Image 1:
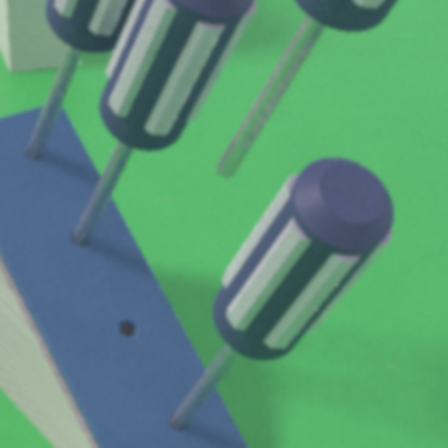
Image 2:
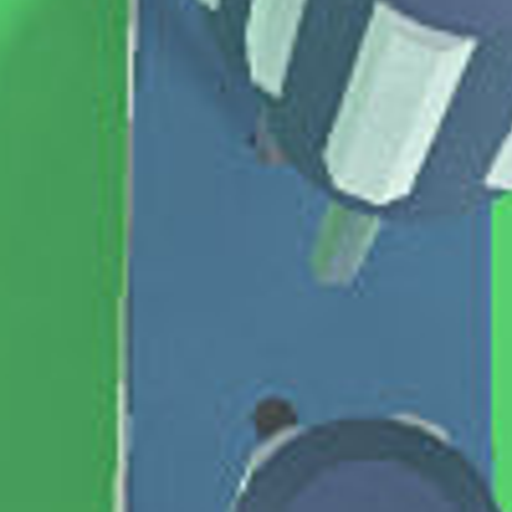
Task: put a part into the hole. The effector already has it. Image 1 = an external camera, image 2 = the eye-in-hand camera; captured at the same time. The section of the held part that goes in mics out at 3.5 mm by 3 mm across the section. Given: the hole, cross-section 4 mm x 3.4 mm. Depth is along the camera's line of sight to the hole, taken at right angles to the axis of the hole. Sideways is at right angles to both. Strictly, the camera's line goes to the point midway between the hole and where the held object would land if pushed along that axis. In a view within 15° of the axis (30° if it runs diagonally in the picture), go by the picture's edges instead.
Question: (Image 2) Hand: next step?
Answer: It's lined up and straight, so slide it straight in.
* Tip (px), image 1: [224, 171]
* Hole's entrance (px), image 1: [128, 328]
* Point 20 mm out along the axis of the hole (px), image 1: [155, 283]
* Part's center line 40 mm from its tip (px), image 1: [309, 32]
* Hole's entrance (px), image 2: [274, 416]
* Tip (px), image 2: [334, 263]
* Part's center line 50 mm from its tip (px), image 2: [408, 77]
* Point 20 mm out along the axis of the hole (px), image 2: [291, 374]
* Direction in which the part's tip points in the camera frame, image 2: [-0.06, 0.24, 0.97]
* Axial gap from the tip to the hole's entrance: 62.1 mm
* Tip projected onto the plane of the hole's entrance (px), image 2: [274, 414]
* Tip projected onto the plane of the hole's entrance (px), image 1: [128, 329]
